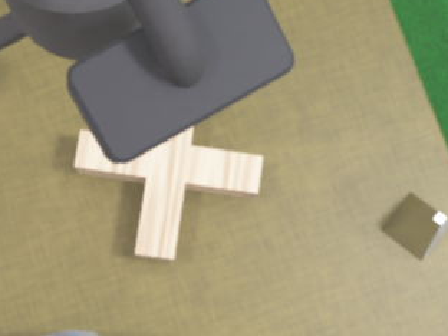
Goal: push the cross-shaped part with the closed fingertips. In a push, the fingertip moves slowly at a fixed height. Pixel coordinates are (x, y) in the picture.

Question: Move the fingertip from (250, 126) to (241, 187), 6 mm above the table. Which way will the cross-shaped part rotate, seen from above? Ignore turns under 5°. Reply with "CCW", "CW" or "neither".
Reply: CW
